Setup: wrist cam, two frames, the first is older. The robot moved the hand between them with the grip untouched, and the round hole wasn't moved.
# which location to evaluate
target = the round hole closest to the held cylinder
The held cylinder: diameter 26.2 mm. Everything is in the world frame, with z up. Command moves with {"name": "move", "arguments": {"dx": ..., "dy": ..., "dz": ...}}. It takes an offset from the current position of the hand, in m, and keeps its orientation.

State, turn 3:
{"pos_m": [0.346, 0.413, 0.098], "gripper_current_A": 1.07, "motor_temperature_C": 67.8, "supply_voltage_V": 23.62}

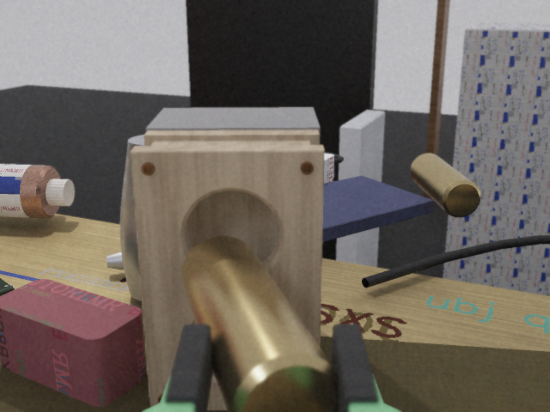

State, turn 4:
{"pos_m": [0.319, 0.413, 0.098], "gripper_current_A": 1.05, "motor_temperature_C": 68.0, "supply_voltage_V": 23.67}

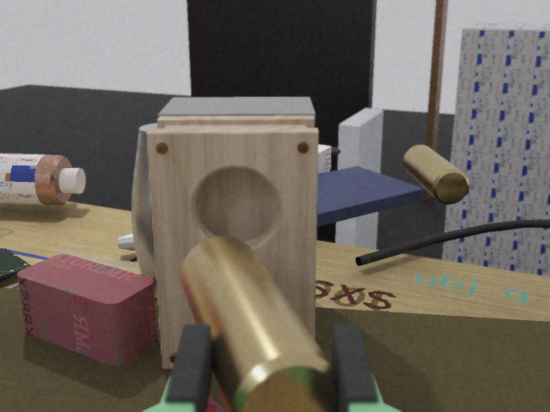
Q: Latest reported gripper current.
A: 1.05 A

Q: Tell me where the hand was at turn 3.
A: [0.346, 0.413, 0.098]
